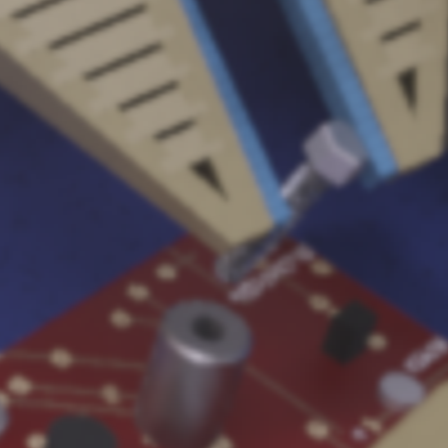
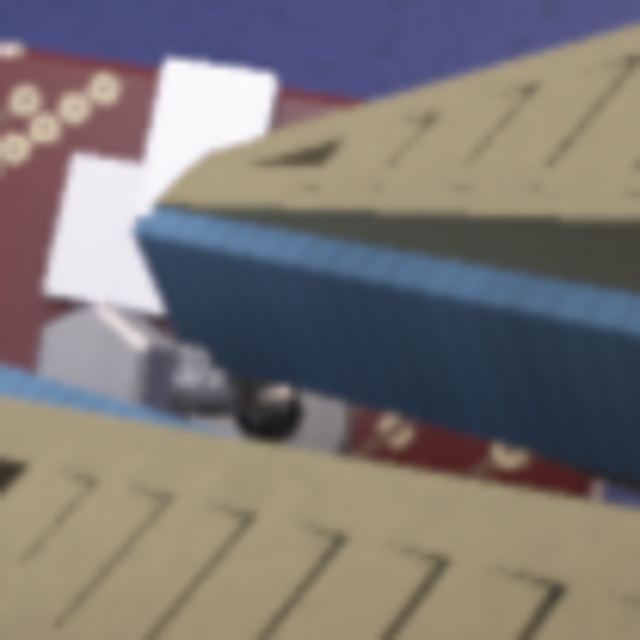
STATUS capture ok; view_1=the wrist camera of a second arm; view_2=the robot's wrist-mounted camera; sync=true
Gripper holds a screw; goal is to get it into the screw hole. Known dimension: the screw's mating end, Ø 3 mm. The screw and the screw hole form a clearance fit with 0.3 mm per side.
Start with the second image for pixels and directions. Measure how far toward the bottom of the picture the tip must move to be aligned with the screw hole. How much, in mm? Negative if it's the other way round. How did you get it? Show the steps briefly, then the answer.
Tip at (263, 388), screw hole at (267, 411)
Gap along the axis ≈ 6.9 mm
Pushed straight in, it lands at (268, 411)
Its miss has a component of 0.3 px toward the bottom of the picture
Scale that way ≈ 19.9 px/mm
Offset = 0.3 / 19.9 = 0.0 mm
Final answer: 0.0
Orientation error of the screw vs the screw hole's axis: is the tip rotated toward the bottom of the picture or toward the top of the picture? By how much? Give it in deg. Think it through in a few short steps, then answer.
Tip at (263, 388)
10 mm back along its center line: (177, 380)
If it were straight, that would be at (255, 347)
The difference has a component of 28.0 px toward the bottom of the picture
At about 23.88 px/mm, that's 28.0 / 23.88 = 1.2 mm
Its tail end leans asin(1.2 / 10) = 7° that way, so its tip points toward the top of the picture
Final answer: Up, 7°
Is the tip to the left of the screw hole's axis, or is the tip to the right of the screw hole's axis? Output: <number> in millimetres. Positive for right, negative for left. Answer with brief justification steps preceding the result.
Tip at (263, 388), screw hole at (267, 411)
Gap along the axis ≈ 6.9 mm
Pushed straight in, it lands at (268, 411)
Its miss has a component of 0.3 px right
Scale that way ≈ 19.92 px/mm
Offset = 0.3 / 19.92 = 0.0 mm
Final answer: 0.0
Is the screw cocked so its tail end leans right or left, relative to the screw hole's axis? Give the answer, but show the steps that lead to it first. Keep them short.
Tip at (263, 388)
10 mm back along its center line: (177, 380)
If it were straight, that would be at (255, 347)
The difference has a component of 80.2 px left
At about 24.04 px/mm, that's 80.2 / 24.04 = 3.3 mm
Its tail end leans asin(3.3 / 10) = 19° that way, so its tip points right
Final answer: Left
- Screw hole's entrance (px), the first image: (208, 329)
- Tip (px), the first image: (226, 272)
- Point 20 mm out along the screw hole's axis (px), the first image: (264, 159)
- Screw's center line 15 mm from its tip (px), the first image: (325, 166)
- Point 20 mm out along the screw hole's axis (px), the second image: (252, 331)
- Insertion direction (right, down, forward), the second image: [0.15, 0.33, 0.93]
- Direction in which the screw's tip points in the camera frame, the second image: [0.47, 0.18, 0.87]
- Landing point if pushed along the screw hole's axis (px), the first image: (208, 328)
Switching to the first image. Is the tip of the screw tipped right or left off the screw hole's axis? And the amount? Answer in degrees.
Left, 21°
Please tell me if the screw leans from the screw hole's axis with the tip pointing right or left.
Left
